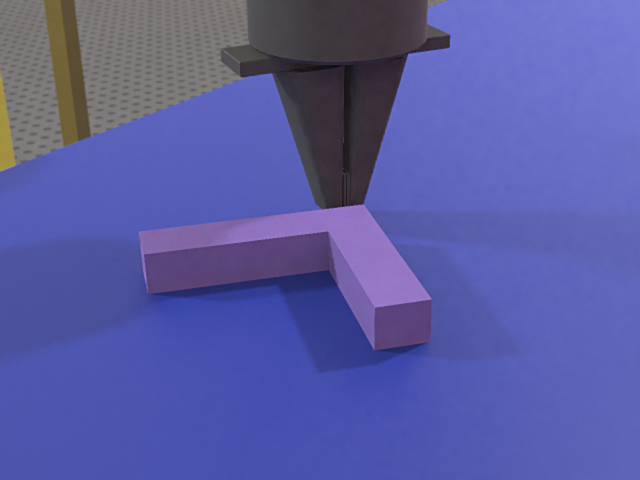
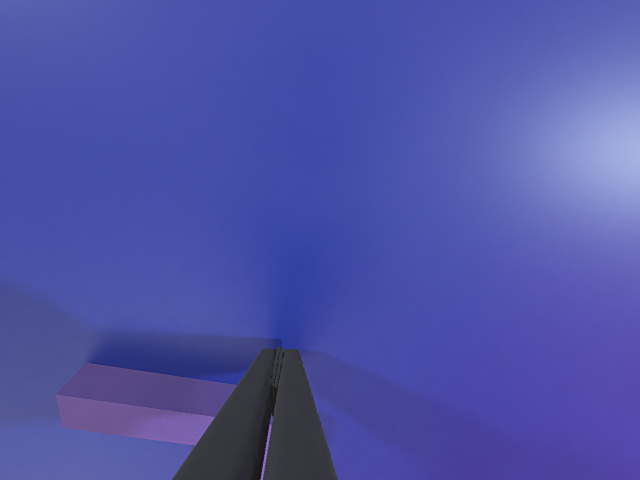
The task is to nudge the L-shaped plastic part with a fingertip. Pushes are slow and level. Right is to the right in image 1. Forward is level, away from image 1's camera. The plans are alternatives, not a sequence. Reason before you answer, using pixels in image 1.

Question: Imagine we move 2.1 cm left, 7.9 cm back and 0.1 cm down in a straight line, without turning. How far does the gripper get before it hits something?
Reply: Path of the gripper's tip: [338, 207] to [283, 302]
Height above the table: 0.5 cm to 0.4 cm
After 1.6 cm, a finger hits the L-shaped plastic part at [316, 210].
Answer: About 1.6 cm

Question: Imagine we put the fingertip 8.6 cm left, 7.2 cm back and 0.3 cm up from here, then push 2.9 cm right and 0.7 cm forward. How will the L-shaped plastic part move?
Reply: Center of mass: [304, 261]
Path: [108, 286] to [189, 275]
Looking along the push, its line passes 0.1 cm left of the center of mass.
That leaves almost no lever to turn it.
Answer: It slides along with almost no turn.

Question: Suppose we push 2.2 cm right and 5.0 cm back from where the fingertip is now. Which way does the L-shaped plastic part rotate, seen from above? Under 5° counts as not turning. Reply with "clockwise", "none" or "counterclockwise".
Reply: Center of mass: [304, 261]
Path: [338, 207] to [396, 260]
Looking along the push, its line passes 3.5 cm left of the center of mass.
Pushing on the left turns it clockwise.
Answer: clockwise

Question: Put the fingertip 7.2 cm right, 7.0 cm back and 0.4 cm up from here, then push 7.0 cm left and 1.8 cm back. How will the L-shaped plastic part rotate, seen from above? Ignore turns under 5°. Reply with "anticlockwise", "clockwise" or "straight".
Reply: Center of mass: [304, 261]
Path: [537, 274] to [348, 301]
Looking along the push, its line passes 3.6 cm left of the center of mass.
Pushing on the left turns it clockwise.
Answer: clockwise
